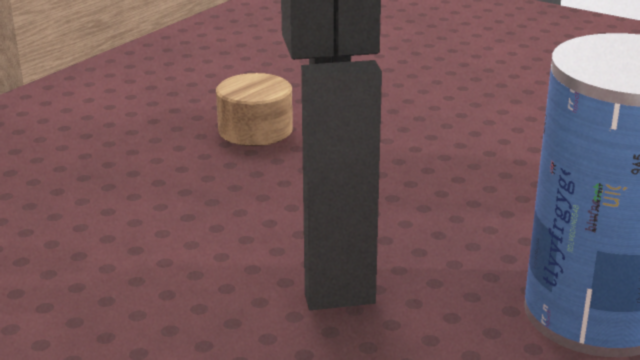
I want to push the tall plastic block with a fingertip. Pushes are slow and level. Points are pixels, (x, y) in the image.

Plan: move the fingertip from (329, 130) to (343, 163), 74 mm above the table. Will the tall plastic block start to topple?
Yes.

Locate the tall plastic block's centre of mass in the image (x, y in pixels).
(340, 190)
